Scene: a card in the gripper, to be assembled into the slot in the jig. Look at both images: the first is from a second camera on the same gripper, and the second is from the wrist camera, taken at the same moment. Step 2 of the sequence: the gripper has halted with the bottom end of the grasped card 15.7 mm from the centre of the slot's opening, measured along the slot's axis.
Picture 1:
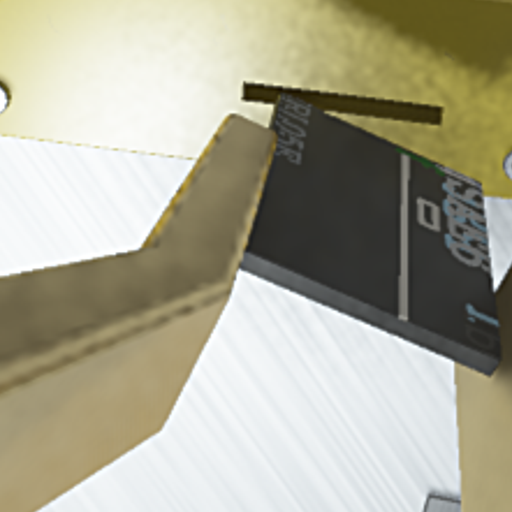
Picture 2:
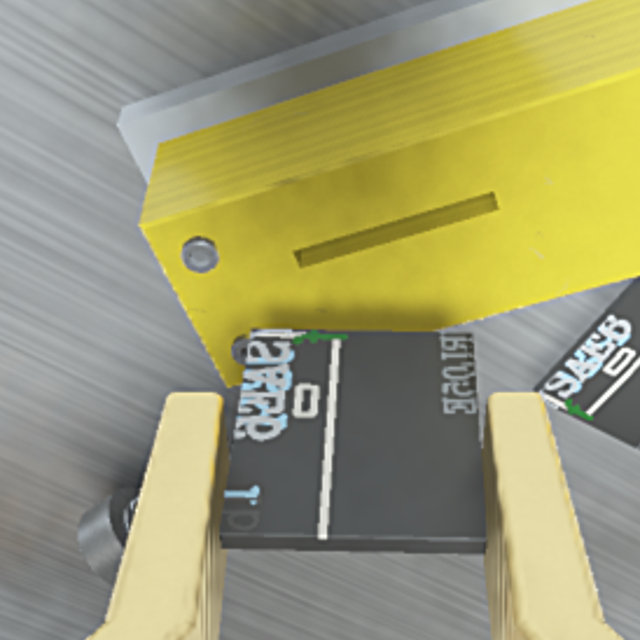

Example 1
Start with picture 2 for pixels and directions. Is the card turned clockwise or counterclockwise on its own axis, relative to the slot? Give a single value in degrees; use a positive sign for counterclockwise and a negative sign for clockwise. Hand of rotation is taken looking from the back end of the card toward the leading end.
-19

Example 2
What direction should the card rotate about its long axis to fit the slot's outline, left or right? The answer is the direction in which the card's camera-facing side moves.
left

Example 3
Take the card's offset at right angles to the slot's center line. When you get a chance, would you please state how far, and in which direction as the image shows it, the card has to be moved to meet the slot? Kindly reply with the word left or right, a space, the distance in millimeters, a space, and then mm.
right 3.8 mm

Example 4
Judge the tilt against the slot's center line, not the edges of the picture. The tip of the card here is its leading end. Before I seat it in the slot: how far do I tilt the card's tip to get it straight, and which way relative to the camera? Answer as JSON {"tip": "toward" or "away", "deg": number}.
{"tip": "toward", "deg": 2}

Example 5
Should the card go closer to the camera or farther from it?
Closer

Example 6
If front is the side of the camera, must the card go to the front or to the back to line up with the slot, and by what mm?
To the front, 3.4 mm.

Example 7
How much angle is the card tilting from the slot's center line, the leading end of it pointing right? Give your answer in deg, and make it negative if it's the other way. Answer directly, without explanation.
1

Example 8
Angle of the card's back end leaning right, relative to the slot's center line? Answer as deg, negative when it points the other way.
-1

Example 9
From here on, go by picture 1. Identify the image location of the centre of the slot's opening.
(342, 103)

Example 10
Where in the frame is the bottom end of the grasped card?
(378, 144)

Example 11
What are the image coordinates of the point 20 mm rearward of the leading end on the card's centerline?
(373, 240)

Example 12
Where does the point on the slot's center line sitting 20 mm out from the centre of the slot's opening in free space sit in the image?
(330, 174)

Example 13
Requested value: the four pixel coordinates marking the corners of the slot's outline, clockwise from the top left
(243, 81), (444, 106), (441, 125), (241, 100)

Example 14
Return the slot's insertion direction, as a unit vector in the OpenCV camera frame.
[0.03, -0.32, 0.95]

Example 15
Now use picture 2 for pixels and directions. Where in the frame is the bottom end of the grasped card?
(361, 337)

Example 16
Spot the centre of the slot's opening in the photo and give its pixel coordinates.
(394, 230)

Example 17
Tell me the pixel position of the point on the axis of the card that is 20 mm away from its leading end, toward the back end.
(356, 457)

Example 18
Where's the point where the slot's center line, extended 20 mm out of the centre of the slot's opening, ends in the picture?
(397, 335)

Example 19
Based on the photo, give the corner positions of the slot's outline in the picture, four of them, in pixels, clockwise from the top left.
(292, 251), (493, 191), (499, 209), (300, 268)

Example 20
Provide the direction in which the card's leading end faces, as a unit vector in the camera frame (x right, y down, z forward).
[0.03, -0.69, 0.72]

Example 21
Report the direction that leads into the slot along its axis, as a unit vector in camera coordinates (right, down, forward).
[0.01, -0.71, 0.70]

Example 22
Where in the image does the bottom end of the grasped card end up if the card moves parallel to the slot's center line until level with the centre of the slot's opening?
(362, 256)

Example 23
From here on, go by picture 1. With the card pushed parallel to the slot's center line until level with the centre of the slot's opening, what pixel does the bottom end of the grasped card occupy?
(382, 92)

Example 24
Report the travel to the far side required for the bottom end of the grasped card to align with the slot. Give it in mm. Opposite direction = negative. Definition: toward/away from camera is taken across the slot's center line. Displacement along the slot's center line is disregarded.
2.1
